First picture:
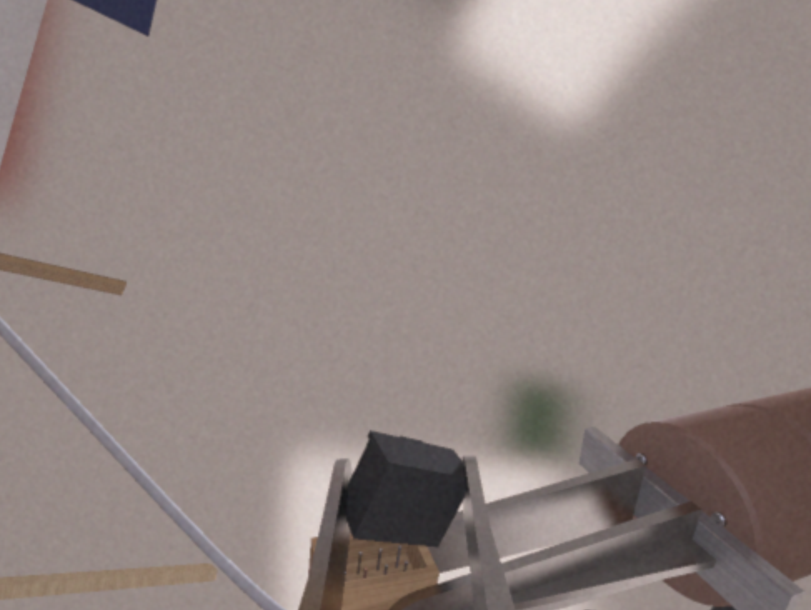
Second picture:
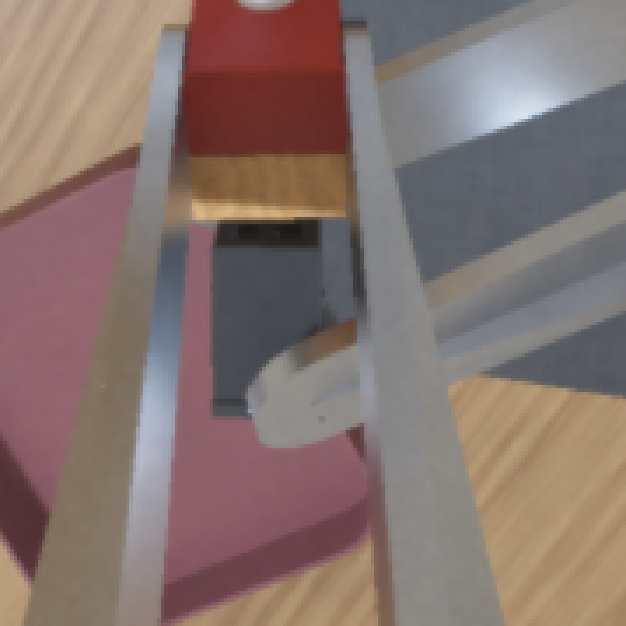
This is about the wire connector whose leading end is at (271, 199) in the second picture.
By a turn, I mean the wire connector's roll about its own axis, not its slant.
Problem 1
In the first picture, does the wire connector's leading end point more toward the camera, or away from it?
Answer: Away

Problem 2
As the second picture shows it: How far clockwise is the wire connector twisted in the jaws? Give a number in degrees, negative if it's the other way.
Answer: 24.8

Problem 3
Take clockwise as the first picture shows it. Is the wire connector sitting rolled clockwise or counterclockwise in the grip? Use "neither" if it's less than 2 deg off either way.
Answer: Counterclockwise
